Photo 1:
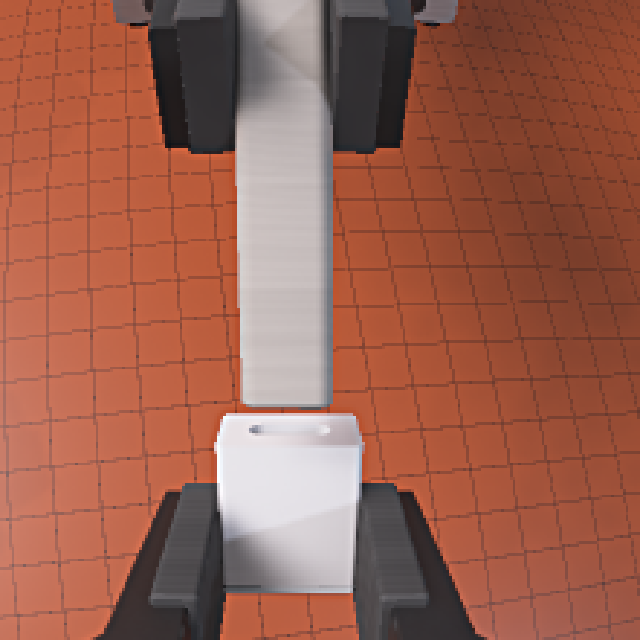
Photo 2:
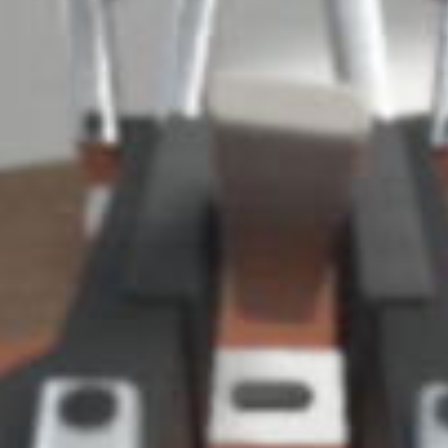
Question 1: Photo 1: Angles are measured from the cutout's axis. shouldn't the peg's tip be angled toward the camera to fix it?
no
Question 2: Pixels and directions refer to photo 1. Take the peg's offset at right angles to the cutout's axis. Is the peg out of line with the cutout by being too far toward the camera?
Yes
